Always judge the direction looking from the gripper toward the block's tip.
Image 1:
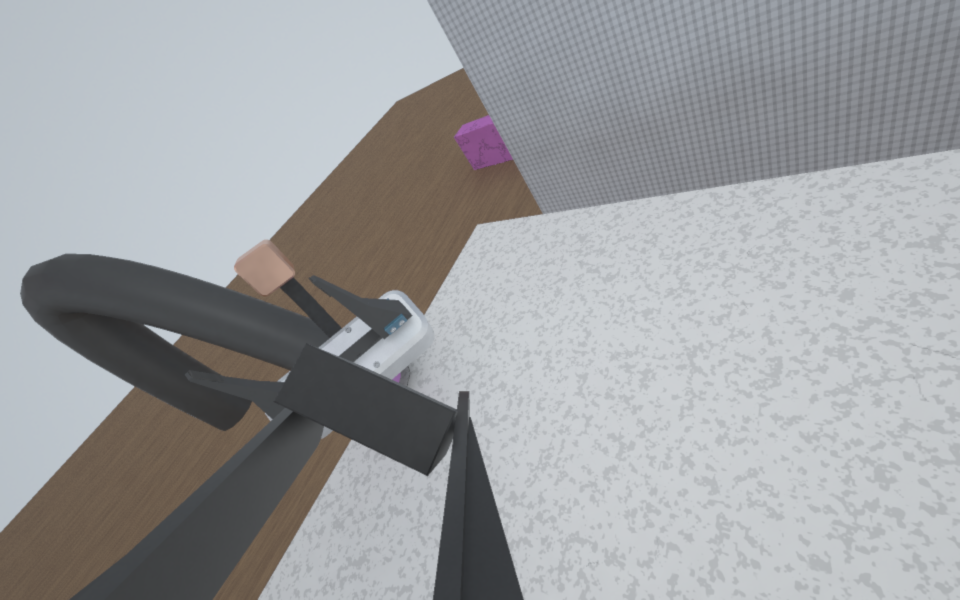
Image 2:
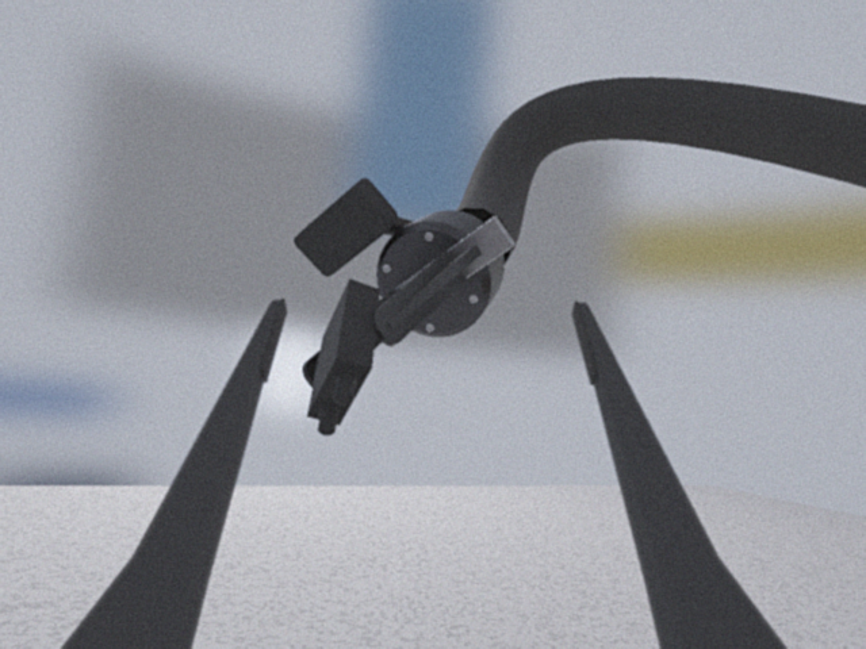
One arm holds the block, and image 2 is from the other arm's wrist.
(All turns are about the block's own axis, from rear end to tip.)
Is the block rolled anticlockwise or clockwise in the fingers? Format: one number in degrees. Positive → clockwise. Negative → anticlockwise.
24

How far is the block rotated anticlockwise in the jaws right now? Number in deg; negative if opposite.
-24

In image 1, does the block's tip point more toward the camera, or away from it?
away
